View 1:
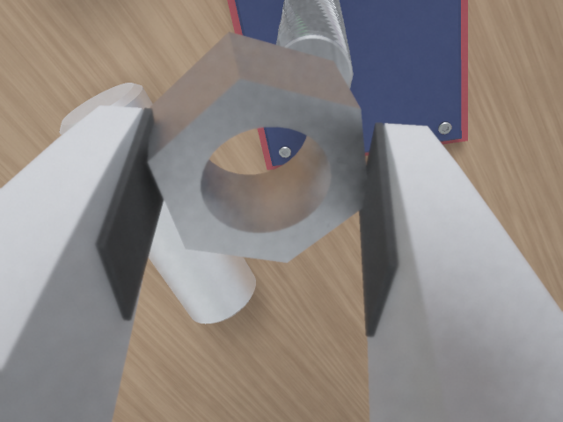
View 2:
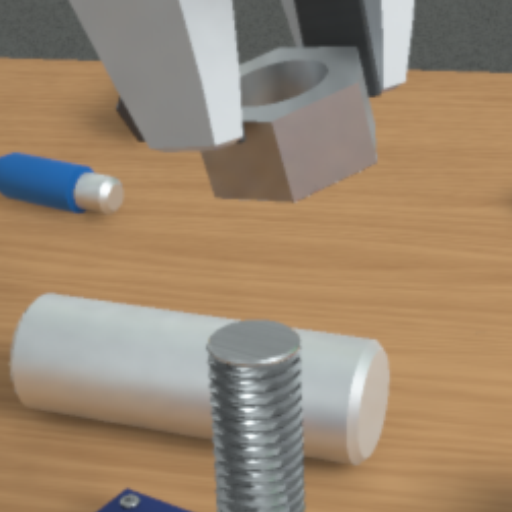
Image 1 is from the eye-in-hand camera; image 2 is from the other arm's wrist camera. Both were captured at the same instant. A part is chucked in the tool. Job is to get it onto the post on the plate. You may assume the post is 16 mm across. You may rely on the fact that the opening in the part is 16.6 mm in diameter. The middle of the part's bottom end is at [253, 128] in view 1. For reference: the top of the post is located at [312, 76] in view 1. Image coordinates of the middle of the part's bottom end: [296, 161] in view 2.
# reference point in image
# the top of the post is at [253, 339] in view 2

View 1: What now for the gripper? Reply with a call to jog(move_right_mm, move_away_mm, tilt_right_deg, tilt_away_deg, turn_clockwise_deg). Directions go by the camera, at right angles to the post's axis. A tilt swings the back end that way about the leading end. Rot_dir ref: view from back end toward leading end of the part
jog(8.9, 1.7, -12, -5, 0)
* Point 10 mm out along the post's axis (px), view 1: [312, 95]
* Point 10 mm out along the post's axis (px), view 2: [251, 284]
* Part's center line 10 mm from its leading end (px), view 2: [281, 103]
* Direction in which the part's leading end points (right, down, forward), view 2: [0.25, 0.83, 0.50]
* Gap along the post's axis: 29 mm
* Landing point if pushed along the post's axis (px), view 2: [300, 325]
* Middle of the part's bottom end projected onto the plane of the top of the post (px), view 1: [266, 62]
